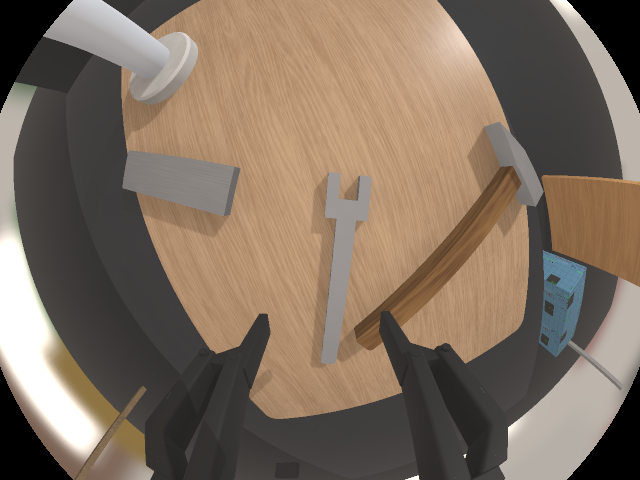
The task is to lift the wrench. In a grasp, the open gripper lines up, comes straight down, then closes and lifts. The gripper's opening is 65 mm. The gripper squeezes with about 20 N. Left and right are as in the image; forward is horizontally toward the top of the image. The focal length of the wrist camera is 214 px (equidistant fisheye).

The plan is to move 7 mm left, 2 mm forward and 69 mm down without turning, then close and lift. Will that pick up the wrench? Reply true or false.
true

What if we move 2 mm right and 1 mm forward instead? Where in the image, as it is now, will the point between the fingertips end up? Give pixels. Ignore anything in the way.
(328, 322)

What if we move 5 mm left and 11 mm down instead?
(316, 314)
